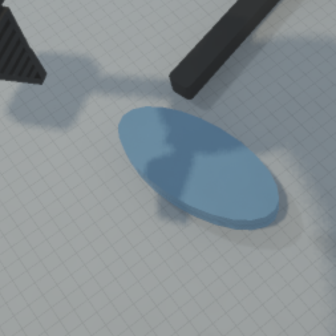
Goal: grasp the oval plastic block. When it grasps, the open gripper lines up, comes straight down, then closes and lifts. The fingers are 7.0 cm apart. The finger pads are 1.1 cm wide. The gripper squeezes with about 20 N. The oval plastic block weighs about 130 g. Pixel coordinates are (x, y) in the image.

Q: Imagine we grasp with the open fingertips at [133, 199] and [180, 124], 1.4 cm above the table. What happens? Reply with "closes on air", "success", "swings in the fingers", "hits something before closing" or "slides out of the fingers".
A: hits something before closing
